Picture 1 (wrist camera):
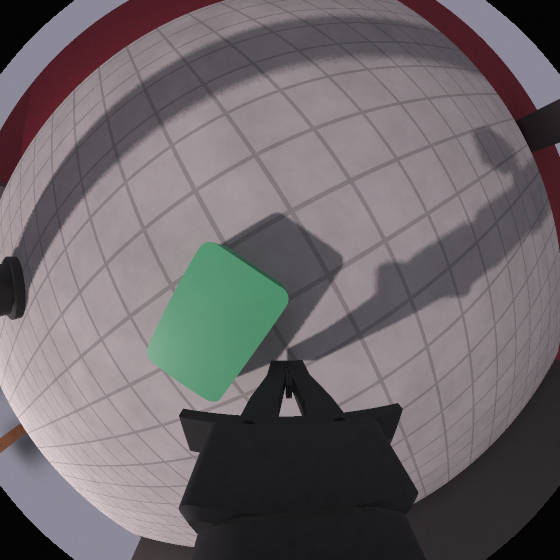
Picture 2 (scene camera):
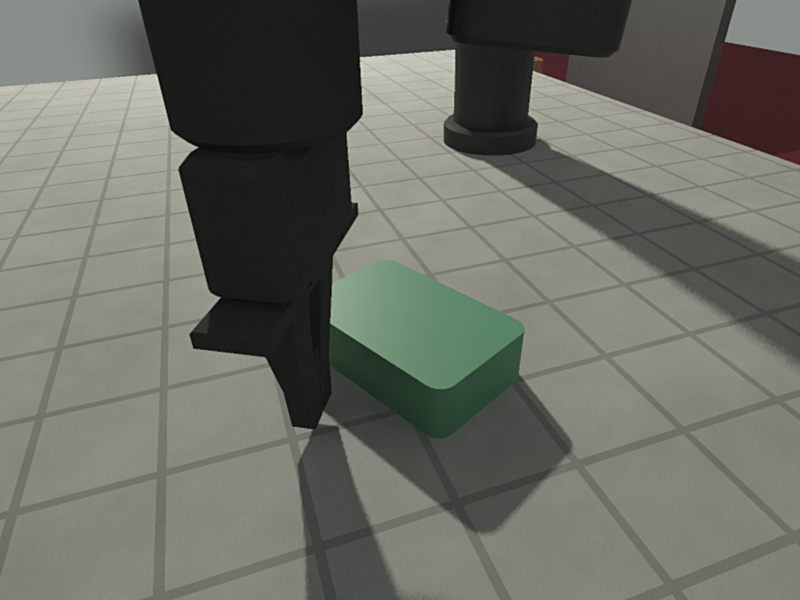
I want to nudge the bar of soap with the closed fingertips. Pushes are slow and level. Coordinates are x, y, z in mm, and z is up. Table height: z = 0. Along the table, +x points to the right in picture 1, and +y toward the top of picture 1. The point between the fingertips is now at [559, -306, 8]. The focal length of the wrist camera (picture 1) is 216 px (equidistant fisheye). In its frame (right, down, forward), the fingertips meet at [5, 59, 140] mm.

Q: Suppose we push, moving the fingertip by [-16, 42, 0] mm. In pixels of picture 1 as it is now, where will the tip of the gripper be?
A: [261, 306]

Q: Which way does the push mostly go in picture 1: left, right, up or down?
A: up

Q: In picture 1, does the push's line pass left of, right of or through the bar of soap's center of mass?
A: Right of it

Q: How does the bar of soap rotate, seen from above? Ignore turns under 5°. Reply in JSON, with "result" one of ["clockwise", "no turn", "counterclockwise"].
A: {"result": "counterclockwise"}

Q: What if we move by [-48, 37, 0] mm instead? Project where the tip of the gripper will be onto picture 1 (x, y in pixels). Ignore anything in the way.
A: [214, 314]
